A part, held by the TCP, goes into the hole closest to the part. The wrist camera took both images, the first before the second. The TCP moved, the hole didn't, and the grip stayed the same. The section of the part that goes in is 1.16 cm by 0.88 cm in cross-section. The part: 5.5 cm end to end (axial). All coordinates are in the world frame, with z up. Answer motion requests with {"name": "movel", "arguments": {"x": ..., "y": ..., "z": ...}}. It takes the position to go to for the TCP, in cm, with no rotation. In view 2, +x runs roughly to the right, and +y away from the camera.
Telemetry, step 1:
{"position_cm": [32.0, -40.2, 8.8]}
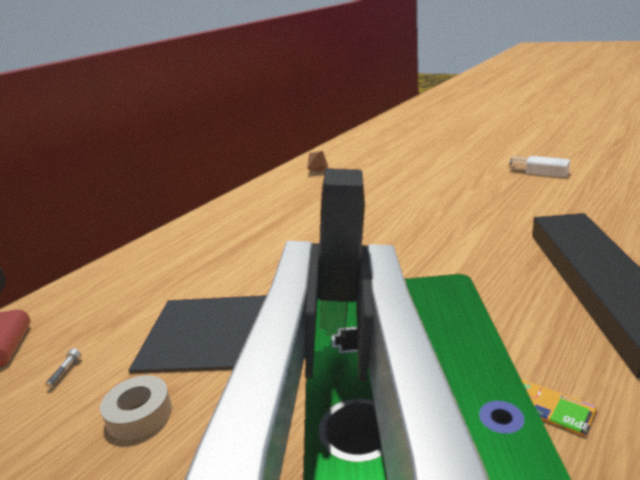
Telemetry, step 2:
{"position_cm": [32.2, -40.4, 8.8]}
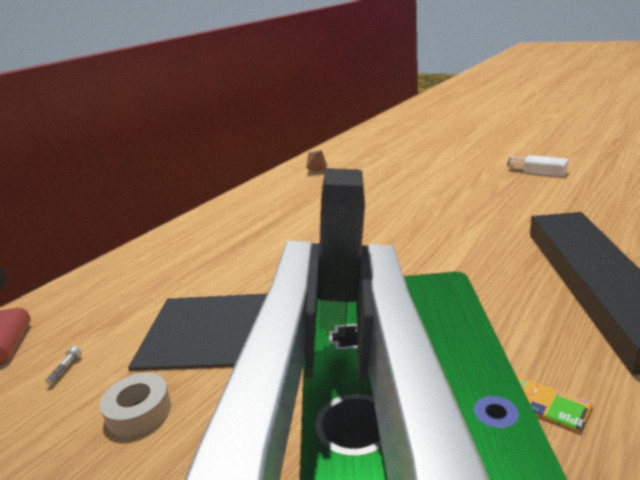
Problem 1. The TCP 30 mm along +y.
{"name": "movel", "arguments": {"x": 32.2, "y": -37.4, "z": 8.8}}
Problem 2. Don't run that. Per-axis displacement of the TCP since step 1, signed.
[0.2, -0.2, 0.0]
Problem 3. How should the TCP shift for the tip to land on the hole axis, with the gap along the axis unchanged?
{"name": "movel", "arguments": {"x": 32.5, "y": -39.9, "z": 8.8}}
